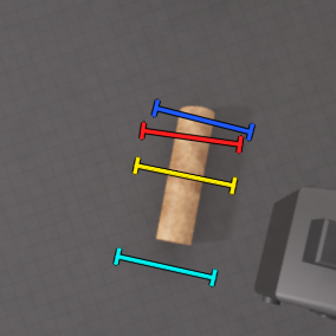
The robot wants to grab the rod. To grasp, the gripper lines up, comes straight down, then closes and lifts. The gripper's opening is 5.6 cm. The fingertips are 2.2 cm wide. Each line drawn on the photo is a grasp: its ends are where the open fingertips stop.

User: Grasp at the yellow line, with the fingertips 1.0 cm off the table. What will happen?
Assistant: It's held firmly, and lifts cleanly.
